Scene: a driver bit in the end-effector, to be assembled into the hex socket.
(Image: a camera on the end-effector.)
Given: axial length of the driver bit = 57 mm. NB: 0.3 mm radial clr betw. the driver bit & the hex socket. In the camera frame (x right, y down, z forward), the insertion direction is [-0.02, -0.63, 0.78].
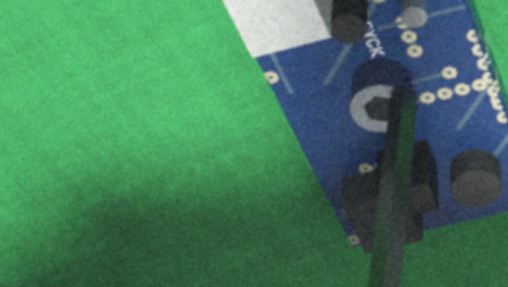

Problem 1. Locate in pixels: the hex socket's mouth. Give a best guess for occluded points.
(380, 109)
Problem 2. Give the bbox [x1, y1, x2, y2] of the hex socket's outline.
[363, 96, 397, 121]
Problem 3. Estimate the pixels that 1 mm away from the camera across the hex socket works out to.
6.0
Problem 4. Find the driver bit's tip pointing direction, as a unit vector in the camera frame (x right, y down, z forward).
[0.04, -0.64, 0.77]
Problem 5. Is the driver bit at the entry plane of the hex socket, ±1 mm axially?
yes
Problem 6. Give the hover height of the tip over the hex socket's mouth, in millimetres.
0.3
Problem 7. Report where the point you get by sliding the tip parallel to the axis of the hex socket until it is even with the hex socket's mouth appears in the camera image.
(404, 94)
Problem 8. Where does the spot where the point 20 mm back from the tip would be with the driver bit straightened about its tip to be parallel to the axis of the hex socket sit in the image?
(403, 207)
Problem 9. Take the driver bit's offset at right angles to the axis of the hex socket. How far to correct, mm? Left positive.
3.0 mm
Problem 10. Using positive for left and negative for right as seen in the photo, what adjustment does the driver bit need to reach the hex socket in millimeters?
+3.0 mm
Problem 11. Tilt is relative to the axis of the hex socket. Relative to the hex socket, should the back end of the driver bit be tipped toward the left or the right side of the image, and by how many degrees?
Toward the right side, 4 degrees
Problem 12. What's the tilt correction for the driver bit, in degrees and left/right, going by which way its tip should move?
4° left
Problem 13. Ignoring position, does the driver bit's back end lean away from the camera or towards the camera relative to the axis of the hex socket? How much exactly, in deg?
1° away
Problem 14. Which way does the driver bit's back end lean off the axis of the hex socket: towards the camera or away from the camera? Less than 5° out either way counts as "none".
none
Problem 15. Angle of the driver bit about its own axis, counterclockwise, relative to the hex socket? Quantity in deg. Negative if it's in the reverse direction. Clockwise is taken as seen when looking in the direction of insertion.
-18
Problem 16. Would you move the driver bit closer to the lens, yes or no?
No
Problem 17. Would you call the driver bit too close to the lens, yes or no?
Yes
